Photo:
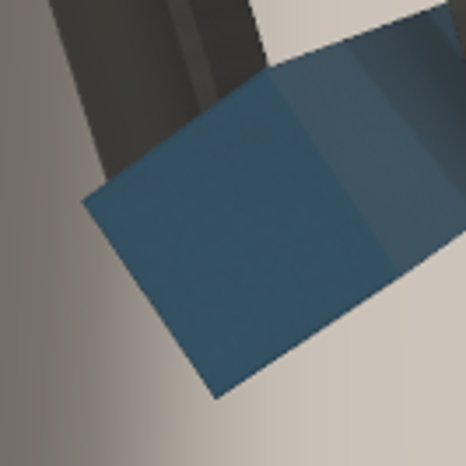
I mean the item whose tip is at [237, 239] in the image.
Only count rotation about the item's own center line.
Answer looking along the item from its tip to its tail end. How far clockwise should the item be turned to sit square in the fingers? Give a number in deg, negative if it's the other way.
17.8
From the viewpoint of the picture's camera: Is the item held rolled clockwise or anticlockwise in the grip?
anticlockwise
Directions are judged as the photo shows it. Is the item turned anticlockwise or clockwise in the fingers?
anticlockwise
